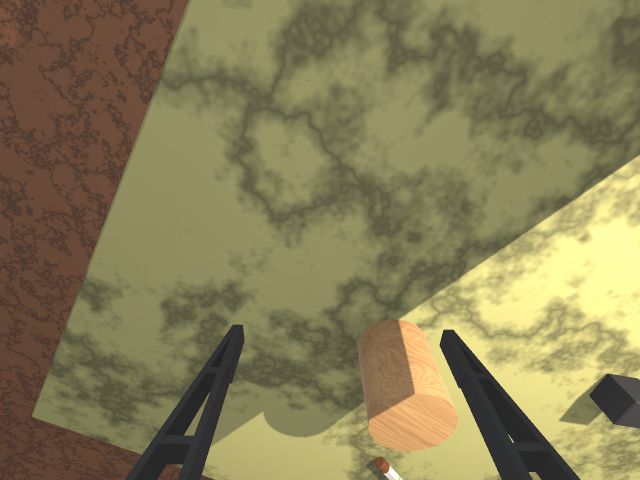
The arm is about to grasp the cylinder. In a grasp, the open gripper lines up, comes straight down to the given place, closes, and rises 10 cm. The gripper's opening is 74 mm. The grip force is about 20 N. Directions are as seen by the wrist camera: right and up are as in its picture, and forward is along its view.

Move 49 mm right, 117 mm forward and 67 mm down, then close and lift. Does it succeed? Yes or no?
Yes
